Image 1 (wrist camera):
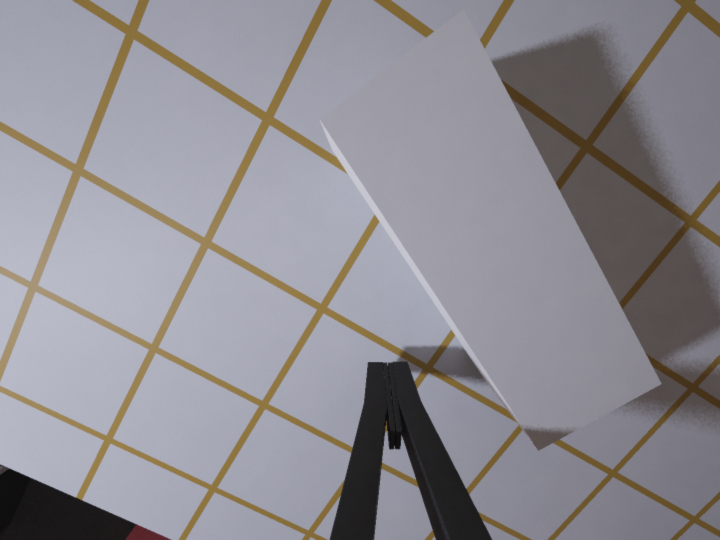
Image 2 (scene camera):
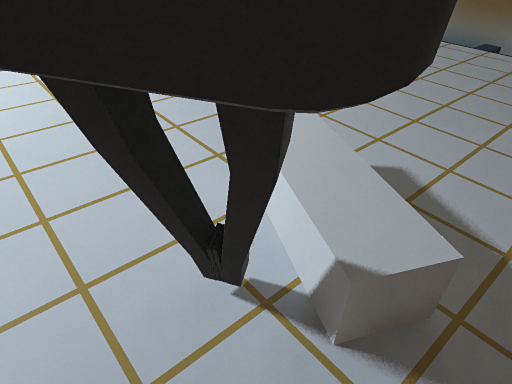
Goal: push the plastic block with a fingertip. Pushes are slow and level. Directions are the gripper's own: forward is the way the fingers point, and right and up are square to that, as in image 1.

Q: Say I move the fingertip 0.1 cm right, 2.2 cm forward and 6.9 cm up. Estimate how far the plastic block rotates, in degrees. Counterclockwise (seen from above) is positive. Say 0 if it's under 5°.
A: -14

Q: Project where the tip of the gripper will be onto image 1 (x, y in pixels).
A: (388, 192)

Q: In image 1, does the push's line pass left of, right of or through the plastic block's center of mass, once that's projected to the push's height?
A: Left of it
